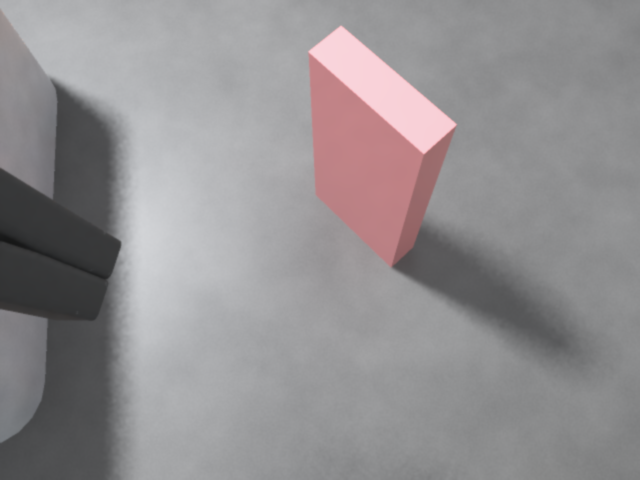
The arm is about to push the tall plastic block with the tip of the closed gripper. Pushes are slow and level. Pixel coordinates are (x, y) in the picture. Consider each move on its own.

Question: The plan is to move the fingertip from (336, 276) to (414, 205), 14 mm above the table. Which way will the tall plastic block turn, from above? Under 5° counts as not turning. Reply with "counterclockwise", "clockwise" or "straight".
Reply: counterclockwise

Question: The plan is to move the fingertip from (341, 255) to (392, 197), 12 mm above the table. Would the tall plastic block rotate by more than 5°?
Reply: Yes.

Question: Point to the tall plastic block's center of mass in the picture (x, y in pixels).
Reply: (370, 167)
